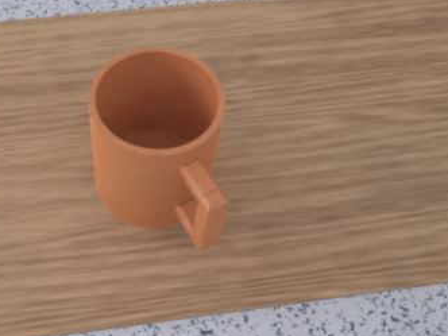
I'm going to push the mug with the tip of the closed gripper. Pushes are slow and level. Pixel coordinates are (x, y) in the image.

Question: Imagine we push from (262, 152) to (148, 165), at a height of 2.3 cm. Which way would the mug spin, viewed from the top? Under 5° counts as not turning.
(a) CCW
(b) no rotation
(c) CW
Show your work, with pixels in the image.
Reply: In the image, it goes mostly left.
The center of mass is at (159, 153). Projected to the push's height, it's at (158, 164).
The push's line passes through the center of mass.
Pushing left, through the center of mass, slides it with almost no turn.
Answer: b
